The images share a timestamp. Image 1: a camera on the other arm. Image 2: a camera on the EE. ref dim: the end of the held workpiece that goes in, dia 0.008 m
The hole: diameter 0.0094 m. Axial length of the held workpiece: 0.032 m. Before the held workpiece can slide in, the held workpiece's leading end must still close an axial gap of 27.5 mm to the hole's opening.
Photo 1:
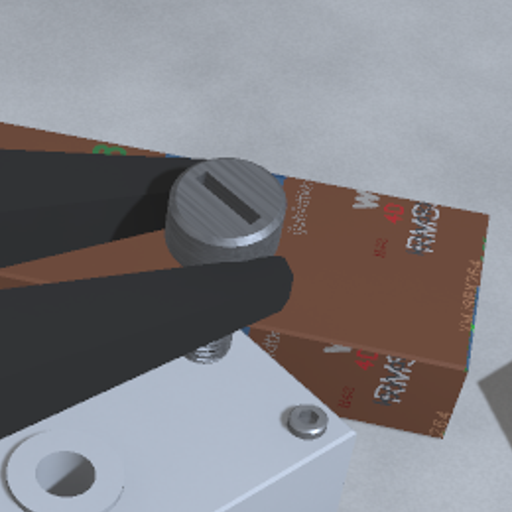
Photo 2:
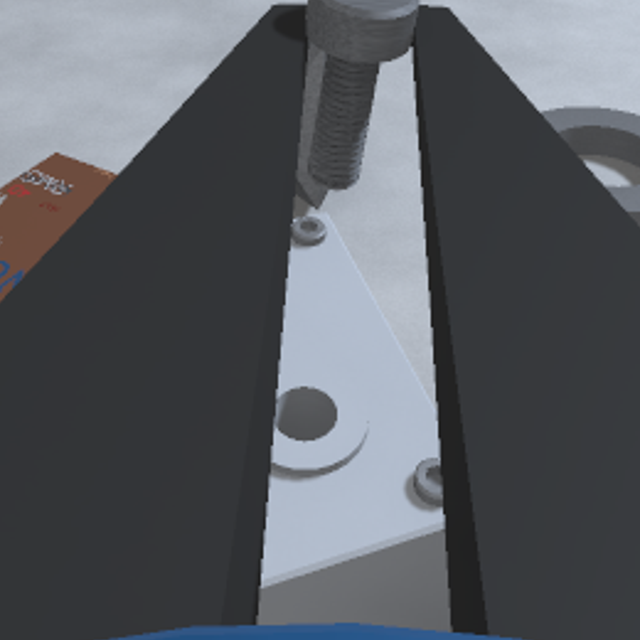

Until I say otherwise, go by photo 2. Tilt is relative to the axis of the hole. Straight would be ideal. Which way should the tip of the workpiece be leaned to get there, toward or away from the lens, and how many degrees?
Toward the lens, 2°
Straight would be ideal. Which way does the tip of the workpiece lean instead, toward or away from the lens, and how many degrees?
Away from the lens, 2°
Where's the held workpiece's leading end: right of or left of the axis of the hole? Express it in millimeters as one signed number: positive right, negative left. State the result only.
+3
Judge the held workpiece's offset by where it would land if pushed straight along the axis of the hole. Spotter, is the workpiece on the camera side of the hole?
No
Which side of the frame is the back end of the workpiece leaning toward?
Right
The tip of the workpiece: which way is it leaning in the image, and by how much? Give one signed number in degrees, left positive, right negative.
6°
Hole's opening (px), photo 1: (65, 473)
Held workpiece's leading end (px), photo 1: (203, 343)
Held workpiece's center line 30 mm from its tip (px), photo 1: (226, 209)
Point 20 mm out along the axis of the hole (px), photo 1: (72, 388)
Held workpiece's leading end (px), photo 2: (332, 174)
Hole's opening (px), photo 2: (304, 413)
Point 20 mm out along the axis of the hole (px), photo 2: (308, 302)
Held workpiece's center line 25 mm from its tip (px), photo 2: (358, 31)
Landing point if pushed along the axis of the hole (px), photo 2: (327, 319)
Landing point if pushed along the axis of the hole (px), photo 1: (184, 464)
